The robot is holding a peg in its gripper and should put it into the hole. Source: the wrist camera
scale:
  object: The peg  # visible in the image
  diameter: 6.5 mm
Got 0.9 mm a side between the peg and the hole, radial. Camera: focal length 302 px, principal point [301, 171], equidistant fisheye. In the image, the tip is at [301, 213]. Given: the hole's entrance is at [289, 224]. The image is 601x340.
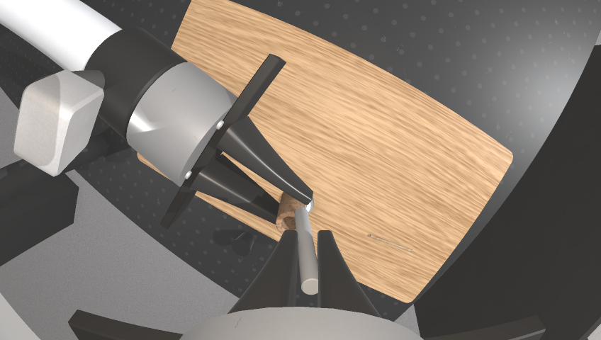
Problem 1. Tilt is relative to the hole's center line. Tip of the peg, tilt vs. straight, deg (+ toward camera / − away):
-6°
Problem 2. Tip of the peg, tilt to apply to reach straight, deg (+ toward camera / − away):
6°
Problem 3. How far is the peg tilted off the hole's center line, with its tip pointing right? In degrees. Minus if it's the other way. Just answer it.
-4
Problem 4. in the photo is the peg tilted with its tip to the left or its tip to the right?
left
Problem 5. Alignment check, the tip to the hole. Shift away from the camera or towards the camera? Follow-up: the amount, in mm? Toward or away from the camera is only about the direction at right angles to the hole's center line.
Away, 7.5 mm
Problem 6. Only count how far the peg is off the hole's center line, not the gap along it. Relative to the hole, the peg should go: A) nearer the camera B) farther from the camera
B
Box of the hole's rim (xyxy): [281, 217, 298, 231]
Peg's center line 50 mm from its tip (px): [309, 269]
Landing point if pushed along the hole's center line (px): [301, 212]
